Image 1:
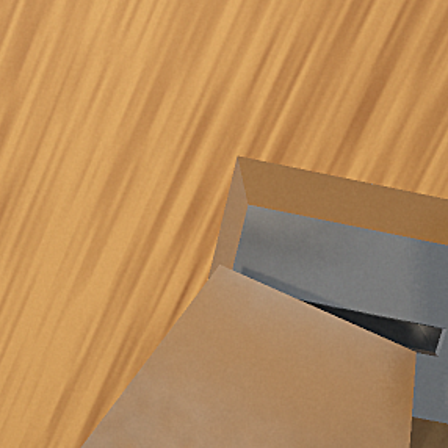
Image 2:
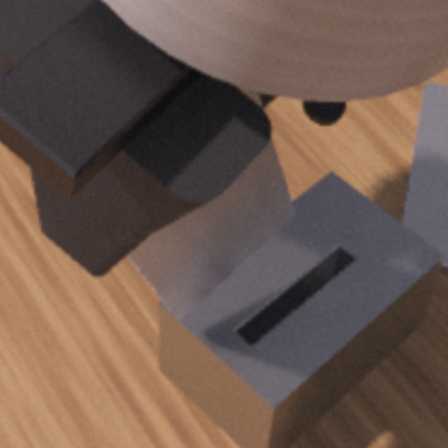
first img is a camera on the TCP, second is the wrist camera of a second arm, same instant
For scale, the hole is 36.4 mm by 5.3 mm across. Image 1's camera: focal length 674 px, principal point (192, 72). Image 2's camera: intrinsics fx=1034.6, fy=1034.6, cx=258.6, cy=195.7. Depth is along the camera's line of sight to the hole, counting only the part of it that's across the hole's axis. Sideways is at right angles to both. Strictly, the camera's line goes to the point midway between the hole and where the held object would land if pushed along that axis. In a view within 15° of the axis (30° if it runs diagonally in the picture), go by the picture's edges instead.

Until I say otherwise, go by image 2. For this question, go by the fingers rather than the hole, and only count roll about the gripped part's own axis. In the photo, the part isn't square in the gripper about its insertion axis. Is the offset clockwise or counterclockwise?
Clockwise

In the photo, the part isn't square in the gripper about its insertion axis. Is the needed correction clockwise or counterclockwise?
Counterclockwise

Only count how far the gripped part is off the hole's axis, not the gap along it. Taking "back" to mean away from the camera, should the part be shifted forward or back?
back

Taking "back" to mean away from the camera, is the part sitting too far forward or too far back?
too far forward

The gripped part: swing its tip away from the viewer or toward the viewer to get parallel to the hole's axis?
Toward

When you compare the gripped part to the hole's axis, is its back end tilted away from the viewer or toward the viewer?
Toward

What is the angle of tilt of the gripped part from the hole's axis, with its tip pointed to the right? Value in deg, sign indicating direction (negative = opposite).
10.7

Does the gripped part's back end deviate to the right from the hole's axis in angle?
No

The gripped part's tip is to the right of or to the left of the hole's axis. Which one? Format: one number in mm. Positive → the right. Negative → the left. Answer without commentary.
-15.8

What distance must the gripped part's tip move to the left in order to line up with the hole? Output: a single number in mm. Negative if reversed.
-15.8

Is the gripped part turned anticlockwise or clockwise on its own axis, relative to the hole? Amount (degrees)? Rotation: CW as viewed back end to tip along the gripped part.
3.7 deg clockwise

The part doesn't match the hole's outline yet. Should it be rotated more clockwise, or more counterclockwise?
It should be rotated more counterclockwise.

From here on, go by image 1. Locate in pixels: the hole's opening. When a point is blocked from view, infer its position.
(352, 325)

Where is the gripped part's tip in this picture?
(310, 316)

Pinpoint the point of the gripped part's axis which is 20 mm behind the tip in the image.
(285, 381)

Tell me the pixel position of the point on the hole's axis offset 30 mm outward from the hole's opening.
(397, 431)

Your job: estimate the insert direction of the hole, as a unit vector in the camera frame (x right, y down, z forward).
[0.00, -0.18, 0.98]

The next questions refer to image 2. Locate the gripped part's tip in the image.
(232, 261)

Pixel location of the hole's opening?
(297, 292)

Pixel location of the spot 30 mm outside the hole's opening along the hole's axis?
(310, 213)

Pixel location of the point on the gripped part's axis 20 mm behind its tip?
(215, 227)

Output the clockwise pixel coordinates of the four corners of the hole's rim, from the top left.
(235, 330), (340, 244), (356, 257), (251, 344)

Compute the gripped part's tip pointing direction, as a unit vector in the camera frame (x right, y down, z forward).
[0.15, 0.40, 0.90]

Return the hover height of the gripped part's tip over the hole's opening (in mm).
16.6

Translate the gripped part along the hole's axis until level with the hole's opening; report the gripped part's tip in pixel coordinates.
(229, 303)

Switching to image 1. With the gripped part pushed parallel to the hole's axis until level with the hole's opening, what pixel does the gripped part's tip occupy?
(295, 271)

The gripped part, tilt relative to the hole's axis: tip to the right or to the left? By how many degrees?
18.2 deg right

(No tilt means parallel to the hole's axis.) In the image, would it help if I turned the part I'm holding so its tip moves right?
No
